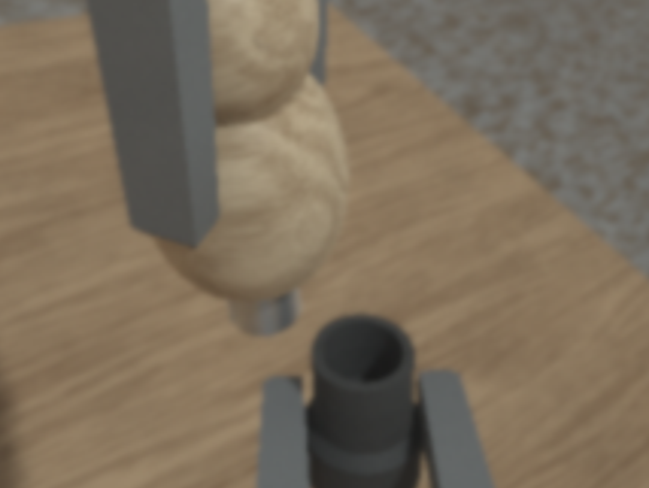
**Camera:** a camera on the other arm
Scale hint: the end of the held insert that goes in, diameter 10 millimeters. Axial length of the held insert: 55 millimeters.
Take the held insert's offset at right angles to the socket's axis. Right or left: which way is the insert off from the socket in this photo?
It's off to the left.
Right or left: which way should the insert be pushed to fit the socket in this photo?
It should be pushed to the right.
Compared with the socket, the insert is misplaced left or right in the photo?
Left
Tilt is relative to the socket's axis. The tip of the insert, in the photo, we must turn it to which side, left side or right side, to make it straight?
left
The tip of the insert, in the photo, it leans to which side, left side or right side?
right
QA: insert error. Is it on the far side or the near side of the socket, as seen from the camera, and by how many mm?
Far side, 5.1 mm
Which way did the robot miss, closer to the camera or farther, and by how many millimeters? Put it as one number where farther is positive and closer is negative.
+5.1 mm
